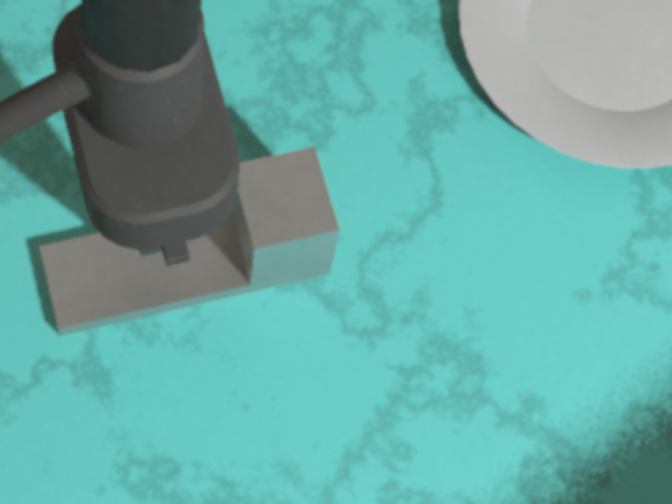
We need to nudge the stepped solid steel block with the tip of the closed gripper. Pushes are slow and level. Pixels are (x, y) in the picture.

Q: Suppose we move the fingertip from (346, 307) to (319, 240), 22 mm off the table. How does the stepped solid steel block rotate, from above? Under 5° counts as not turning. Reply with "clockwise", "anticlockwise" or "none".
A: anticlockwise
